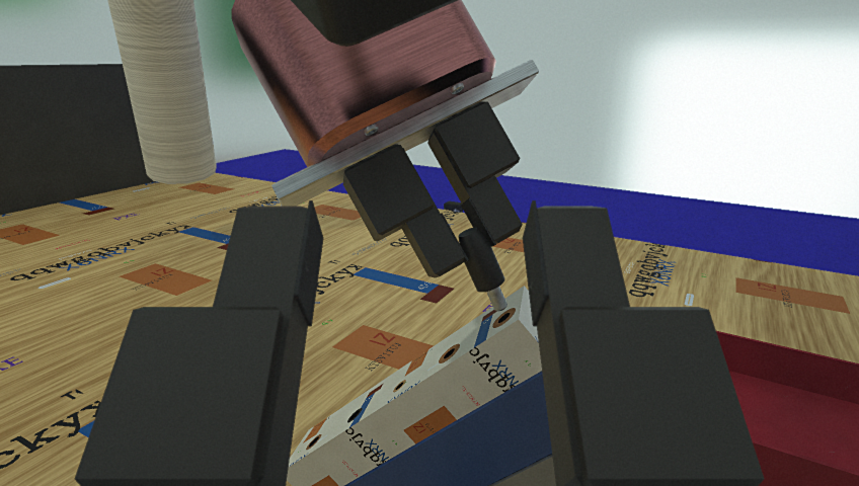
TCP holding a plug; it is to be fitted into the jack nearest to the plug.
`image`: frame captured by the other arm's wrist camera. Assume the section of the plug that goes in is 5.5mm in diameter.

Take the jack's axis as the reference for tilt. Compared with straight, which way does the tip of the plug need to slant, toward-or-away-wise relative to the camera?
Toward the camera

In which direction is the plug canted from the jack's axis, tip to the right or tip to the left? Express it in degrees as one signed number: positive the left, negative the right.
15

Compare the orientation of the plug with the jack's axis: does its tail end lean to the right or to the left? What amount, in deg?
Right, 15°

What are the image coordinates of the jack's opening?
(504, 317)

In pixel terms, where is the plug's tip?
(501, 308)

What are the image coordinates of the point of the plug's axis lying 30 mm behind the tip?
(471, 240)

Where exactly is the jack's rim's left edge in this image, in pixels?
(498, 322)

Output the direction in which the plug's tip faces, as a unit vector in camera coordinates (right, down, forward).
[0.41, 0.87, 0.27]

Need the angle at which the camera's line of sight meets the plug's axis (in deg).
65°

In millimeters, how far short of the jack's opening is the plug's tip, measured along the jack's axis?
3.5 mm

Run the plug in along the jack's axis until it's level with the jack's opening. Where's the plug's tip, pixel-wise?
(507, 315)

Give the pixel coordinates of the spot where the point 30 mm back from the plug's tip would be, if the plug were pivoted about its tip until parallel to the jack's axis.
(451, 249)
